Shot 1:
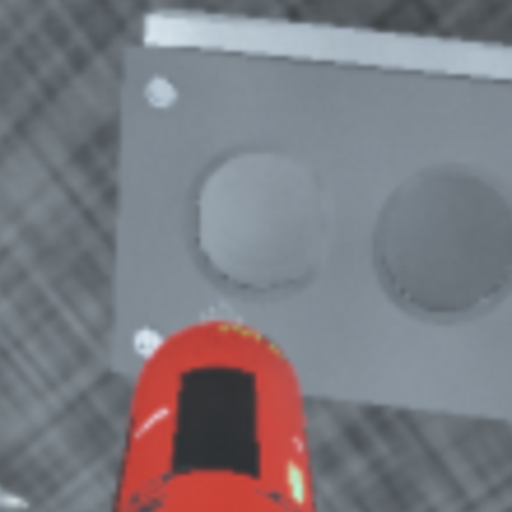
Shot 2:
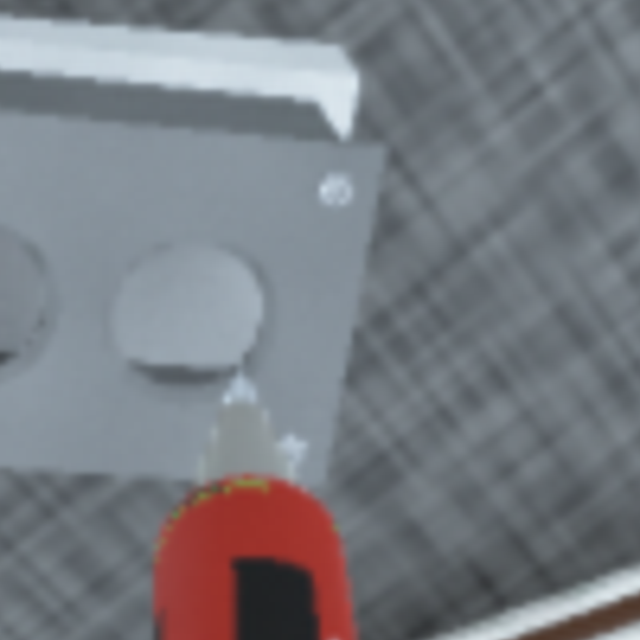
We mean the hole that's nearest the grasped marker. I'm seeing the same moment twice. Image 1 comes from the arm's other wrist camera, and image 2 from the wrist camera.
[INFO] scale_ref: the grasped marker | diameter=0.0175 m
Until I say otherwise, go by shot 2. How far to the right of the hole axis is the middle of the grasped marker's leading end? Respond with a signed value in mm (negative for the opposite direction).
+3.2
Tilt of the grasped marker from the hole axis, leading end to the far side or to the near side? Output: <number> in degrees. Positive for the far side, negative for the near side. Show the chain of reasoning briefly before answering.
If it were straight, the grasped marker would be seen about 26° from end-on
It's seen about 24° from end-on
Its rear end leans 26 - 24 = 2° to the near side, so its leading end points to the far side
Answer: +2
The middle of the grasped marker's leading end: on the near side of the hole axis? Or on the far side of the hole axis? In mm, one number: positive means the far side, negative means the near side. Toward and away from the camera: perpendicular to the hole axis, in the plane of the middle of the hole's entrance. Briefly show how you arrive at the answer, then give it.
Shot 2: leading end at (240, 382), hole at (190, 322)
Shot 1: leading end at (221, 308), hole at (258, 225)
Let g be the gap along the axis, d the offset away from shot 2's camera, and s the offset to the right in shot 2
s ≈ 3.2 mm
In shot 2 it looks 7.9 mm out along the axis: 0.4 g + 0.91 d - 0.01 s = 7.9
In shot 1 it looks 11.1 mm out along the axis: 0.22 g - 0.61 d + 0.76 s = 11.1
Solving: g = 28.7 mm, d = -3.9 mm
Answer: -3.9
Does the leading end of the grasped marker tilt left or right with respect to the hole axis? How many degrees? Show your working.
Leading end at (240, 382)
30 mm back along its center line: (246, 509)
If it were straight, that would be at (286, 510)
The difference has a component of 37.2 px left
At about 10.3 px/mm, that's 37.2 / 10.3 = 3.6 mm
Its rear end leans asin(3.6 / 30) = 7° that way, so its leading end points right
Answer: 7° right
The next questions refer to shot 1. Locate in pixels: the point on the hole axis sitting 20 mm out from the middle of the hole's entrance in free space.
(241, 255)
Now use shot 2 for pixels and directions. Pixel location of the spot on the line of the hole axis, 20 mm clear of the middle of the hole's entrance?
(212, 390)
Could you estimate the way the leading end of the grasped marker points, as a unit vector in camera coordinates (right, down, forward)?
[0.00, -0.52, 0.85]
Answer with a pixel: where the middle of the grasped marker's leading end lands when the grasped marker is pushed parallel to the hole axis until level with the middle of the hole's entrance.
(205, 286)
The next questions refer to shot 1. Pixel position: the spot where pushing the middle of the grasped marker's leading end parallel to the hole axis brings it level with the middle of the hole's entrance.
(247, 258)
